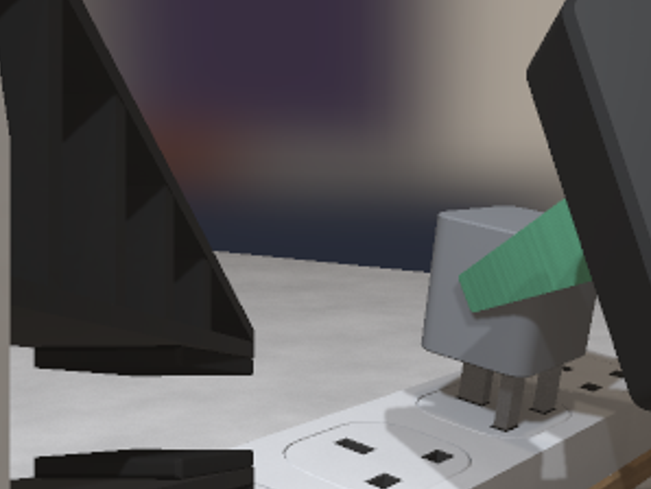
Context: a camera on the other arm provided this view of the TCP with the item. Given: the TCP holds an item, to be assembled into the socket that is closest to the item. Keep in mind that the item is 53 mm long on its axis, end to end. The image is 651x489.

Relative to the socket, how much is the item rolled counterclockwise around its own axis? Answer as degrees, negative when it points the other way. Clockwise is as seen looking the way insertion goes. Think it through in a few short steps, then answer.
Across its leading end, its midline runs from (461, 395) to (531, 419)
Matched to the socket, that would run from (461, 395) to (531, 419)
So it's rolled about 0°
Final answer: 0
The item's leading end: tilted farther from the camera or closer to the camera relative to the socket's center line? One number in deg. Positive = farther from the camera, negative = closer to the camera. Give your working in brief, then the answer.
If it were straight, the item would be seen about 71° from end-on
It's seen about 71° from end-on
Its tail end leans 71 - 71 = 0°
Final answer: 0
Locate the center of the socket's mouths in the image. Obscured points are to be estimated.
(494, 407)
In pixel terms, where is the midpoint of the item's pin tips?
(495, 407)
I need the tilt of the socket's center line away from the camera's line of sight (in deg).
71
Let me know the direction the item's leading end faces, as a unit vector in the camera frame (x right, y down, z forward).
[-0.13, 0.93, 0.34]
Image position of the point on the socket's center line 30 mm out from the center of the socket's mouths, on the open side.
(511, 304)
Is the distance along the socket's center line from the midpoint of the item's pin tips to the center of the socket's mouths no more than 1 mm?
Yes
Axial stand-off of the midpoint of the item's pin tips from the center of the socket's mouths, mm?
0.2 mm
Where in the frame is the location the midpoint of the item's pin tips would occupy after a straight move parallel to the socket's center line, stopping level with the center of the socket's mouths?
(495, 408)
